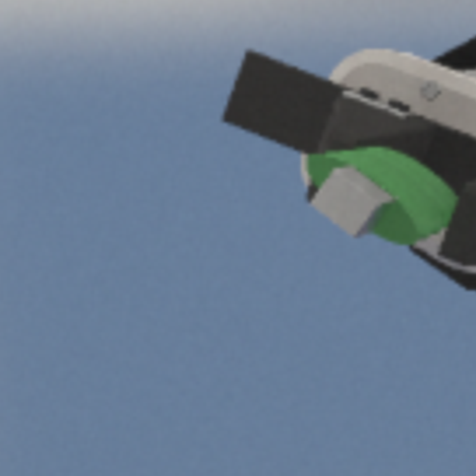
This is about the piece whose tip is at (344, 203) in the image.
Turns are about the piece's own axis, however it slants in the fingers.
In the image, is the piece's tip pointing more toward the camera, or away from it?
Toward

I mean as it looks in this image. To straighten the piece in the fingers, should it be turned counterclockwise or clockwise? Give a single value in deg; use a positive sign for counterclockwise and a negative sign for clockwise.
15
